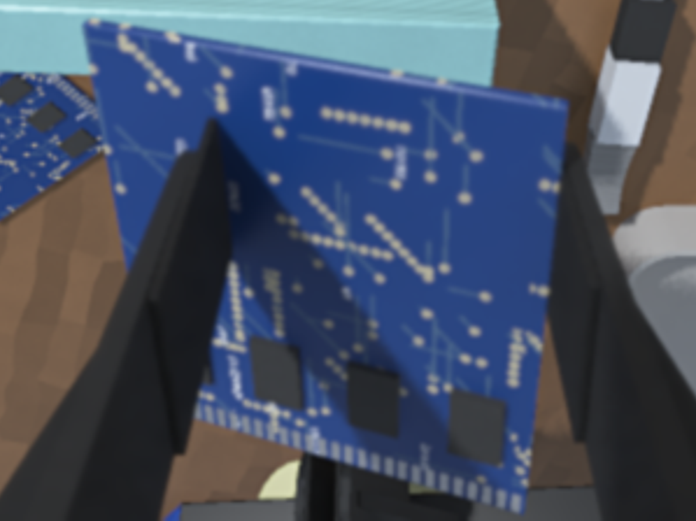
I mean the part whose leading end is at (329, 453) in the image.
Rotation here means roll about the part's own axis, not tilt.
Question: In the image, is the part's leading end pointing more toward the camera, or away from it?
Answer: away
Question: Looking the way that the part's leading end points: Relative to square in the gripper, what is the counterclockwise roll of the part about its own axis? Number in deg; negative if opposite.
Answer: -18
